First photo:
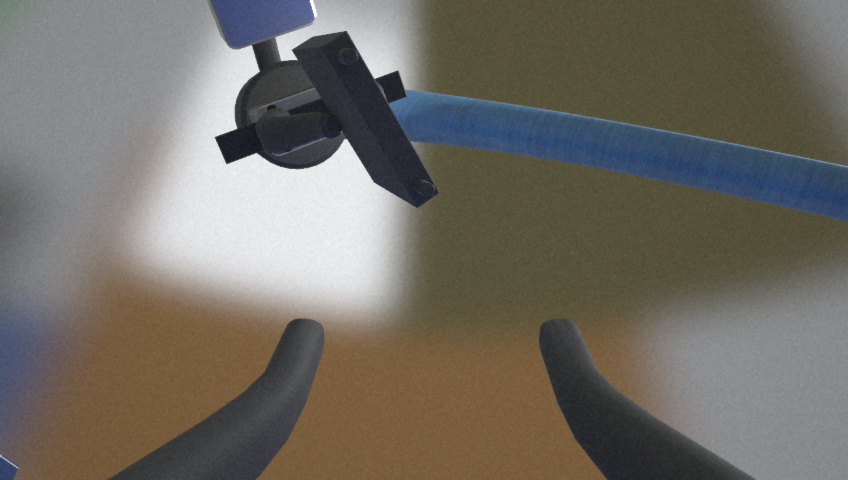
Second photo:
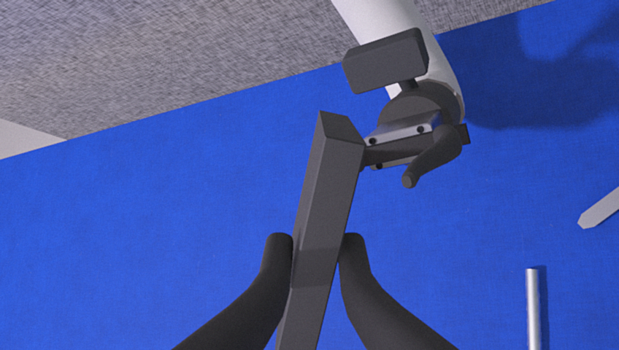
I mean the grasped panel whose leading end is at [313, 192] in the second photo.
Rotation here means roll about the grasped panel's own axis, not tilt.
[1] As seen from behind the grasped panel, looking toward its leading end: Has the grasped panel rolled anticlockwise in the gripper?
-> No

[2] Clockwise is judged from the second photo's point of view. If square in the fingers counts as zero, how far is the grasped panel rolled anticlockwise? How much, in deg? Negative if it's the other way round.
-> -12

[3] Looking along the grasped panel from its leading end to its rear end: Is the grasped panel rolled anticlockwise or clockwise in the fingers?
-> Anticlockwise
